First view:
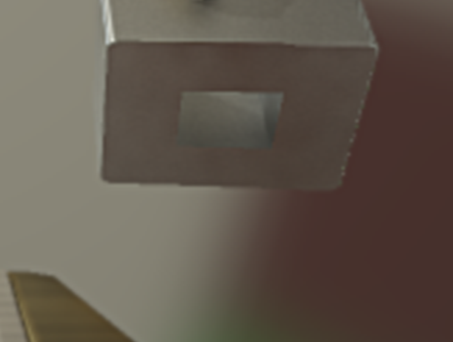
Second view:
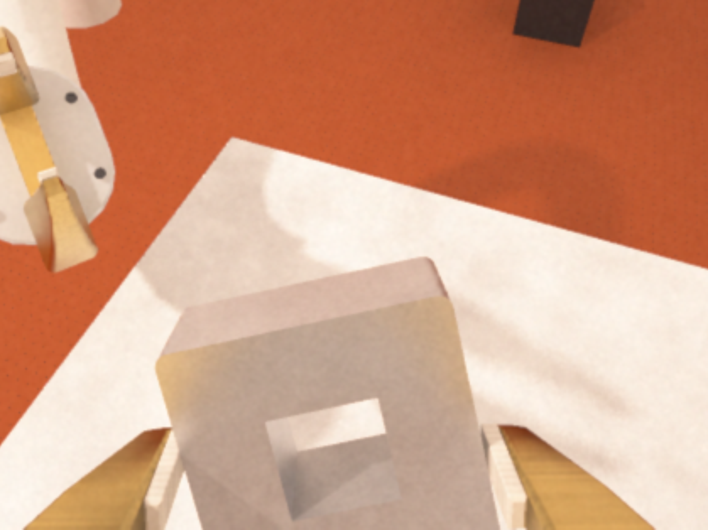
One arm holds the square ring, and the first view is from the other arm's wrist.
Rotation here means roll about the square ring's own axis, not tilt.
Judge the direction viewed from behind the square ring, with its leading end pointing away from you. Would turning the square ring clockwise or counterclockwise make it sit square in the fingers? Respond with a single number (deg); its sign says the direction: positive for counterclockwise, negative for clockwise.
-12
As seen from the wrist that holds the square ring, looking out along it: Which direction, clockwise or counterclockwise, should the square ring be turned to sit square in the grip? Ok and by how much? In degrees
clockwise, 12°
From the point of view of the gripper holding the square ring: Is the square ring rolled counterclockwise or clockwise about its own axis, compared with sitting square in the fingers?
counterclockwise
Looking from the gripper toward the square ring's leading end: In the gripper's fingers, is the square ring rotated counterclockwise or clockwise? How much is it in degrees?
counterclockwise, 12°
